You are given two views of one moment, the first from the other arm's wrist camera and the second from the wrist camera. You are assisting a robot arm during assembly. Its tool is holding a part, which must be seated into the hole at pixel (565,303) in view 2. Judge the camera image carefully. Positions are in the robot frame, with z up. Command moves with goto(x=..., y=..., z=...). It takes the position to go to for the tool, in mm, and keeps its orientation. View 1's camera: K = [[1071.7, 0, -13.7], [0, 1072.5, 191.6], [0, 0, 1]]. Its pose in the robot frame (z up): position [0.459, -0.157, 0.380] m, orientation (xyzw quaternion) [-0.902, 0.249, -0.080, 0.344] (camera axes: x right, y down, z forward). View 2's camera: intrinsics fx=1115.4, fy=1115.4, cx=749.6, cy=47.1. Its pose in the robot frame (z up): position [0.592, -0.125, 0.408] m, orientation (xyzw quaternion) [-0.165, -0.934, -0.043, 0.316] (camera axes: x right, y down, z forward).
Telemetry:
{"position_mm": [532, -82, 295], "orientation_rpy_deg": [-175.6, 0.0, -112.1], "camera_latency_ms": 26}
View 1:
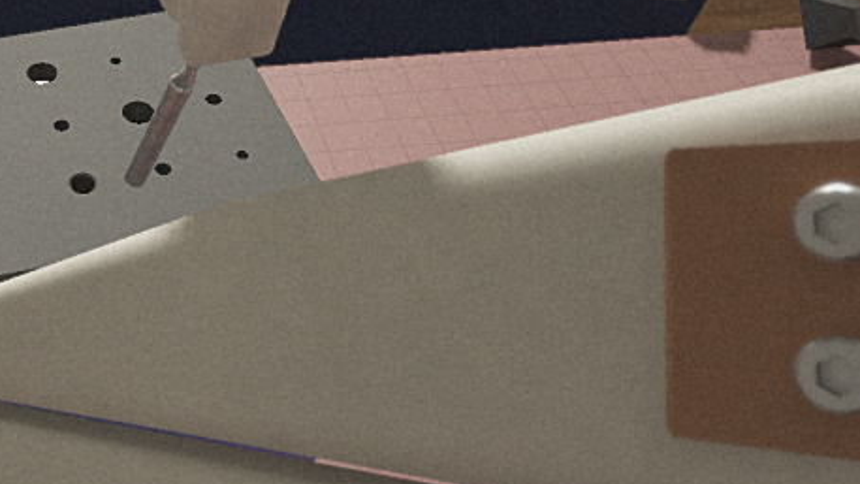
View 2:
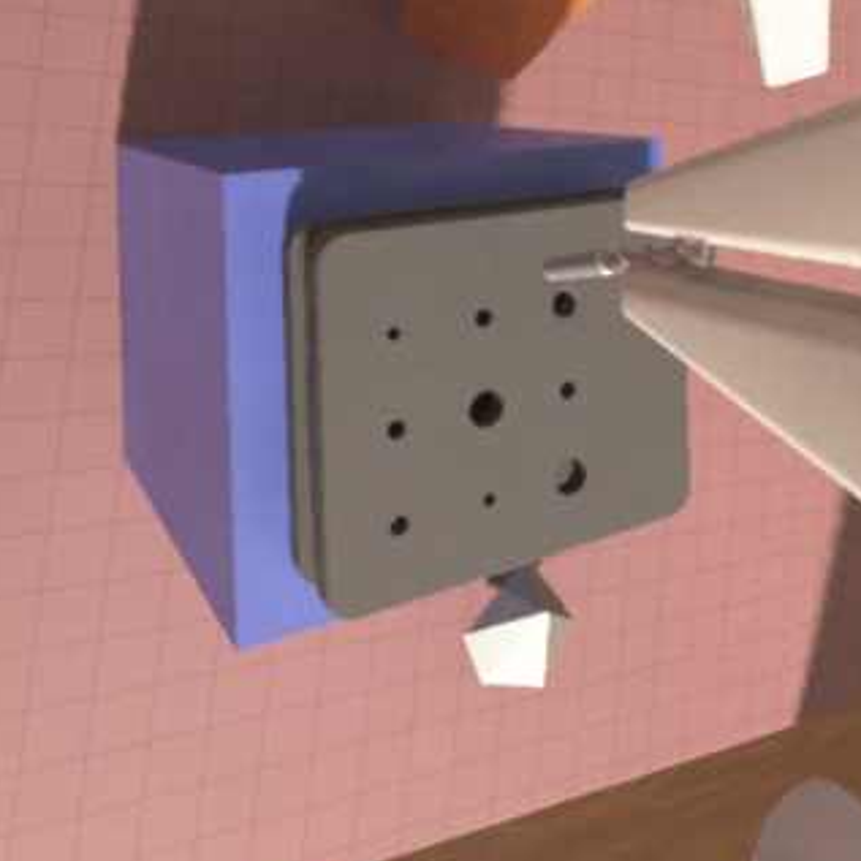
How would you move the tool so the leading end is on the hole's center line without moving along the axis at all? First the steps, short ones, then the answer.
Now at [532, -82, 295]
Move by [-3, 9, 0]
x: 532 - 3 = 529
y: -82 + 9 = -73
z: 295 + 0 = 295
Answer: goto(x=529, y=-73, z=295)
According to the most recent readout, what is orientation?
[-175.6, 0.0, -112.1]
